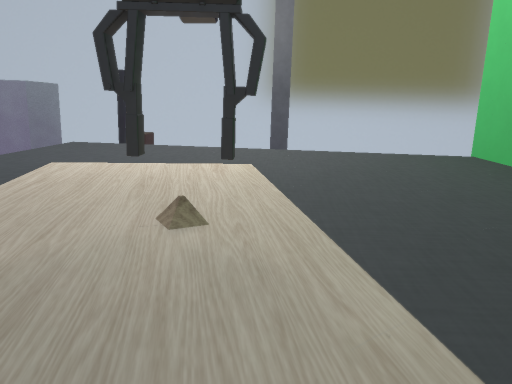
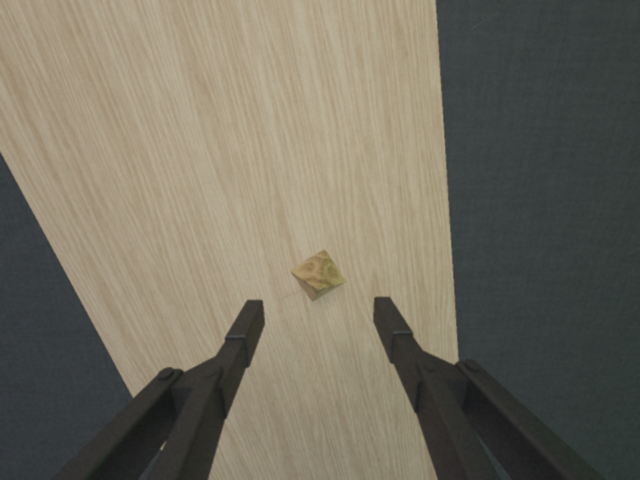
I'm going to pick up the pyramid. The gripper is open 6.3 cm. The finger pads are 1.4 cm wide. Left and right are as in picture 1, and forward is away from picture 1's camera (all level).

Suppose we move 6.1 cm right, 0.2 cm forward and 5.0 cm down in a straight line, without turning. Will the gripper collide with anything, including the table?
Yes
